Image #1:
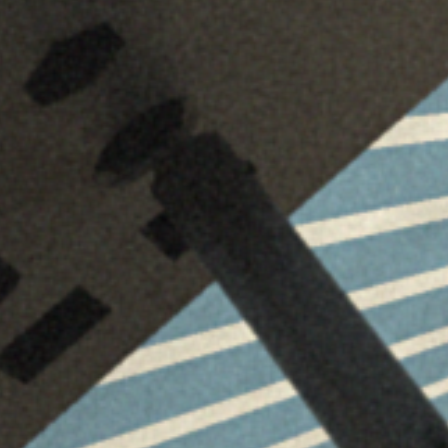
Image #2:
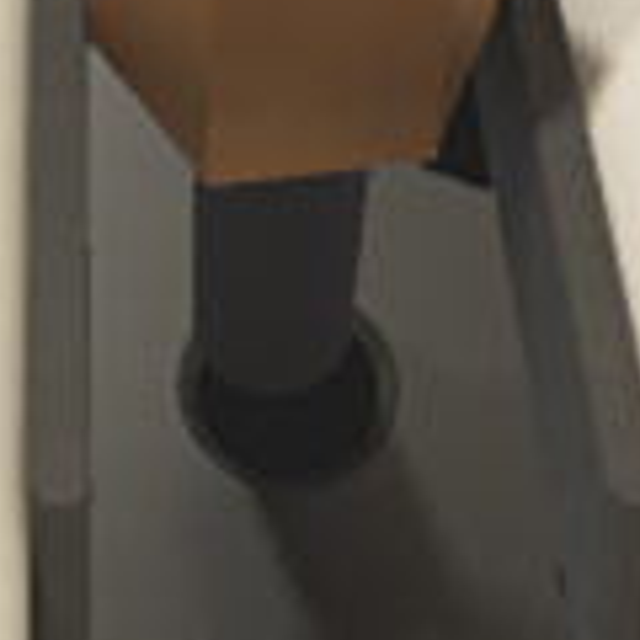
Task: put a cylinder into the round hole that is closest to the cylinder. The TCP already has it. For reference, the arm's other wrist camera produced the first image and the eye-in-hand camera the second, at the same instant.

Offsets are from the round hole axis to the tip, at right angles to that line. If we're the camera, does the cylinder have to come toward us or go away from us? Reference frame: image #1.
toward us
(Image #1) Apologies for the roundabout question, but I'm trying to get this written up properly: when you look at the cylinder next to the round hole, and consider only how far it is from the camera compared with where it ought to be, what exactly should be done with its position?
Move it closer to the camera
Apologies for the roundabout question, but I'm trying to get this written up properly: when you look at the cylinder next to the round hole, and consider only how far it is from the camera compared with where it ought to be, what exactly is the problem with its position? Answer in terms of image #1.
It's too far from the camera
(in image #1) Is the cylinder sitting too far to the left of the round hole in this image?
No
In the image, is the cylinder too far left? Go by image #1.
No
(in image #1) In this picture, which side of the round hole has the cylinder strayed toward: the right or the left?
It has strayed toward the right.
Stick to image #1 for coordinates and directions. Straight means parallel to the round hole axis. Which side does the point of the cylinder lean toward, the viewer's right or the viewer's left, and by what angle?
The viewer's left, 2°
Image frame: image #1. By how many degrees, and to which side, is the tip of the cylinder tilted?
2° to the left
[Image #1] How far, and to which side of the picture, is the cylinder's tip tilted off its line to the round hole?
2° to the left
